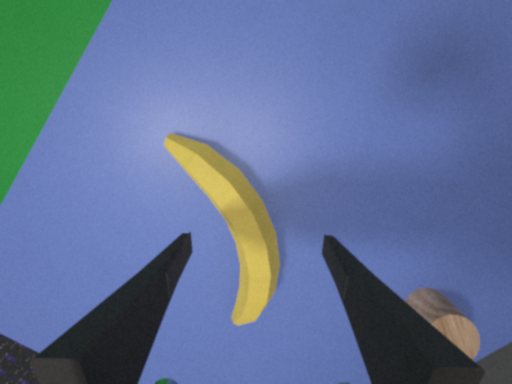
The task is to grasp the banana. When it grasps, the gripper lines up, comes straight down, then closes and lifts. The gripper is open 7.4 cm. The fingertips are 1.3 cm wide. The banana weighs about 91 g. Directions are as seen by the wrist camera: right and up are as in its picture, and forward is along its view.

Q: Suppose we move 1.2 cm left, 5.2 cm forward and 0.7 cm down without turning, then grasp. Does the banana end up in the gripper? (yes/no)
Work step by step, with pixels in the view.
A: Open fingertips: (195, 235) and (288, 237)
Their height above the table: 0.8 cm
Way in: clear.
The fingers overlap it by 2.0 cm from their tips.
Width at the pads: 3.4 cm
Once gripped, the pads press on it about 5° from head-on.
Weight: about 91 g
Center of mass: (243, 240), 1.0 cm horizontally from the middle of where it's gripped
The pads can hold that.
Answer: yes
